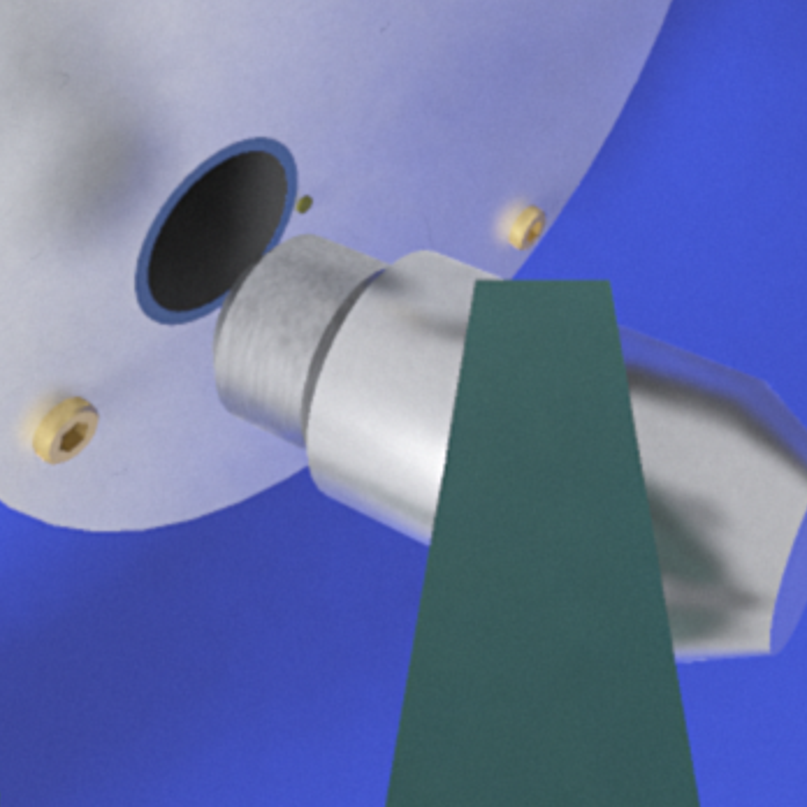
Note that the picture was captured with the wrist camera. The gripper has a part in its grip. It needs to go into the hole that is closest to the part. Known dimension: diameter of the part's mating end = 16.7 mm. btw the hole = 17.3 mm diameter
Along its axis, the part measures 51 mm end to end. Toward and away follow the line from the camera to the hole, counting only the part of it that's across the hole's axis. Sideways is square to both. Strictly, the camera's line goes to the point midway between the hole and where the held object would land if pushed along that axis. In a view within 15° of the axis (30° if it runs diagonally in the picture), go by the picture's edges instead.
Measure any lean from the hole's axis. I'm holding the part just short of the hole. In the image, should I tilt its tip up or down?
Up

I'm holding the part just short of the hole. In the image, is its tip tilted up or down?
Down

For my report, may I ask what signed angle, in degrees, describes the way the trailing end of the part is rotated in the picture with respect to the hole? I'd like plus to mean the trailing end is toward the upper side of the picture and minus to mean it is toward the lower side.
+11°

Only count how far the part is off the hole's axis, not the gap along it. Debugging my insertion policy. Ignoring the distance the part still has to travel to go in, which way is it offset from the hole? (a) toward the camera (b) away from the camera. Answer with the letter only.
a

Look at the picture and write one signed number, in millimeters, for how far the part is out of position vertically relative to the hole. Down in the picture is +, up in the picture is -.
+4.0 mm

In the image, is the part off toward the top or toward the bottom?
Bottom
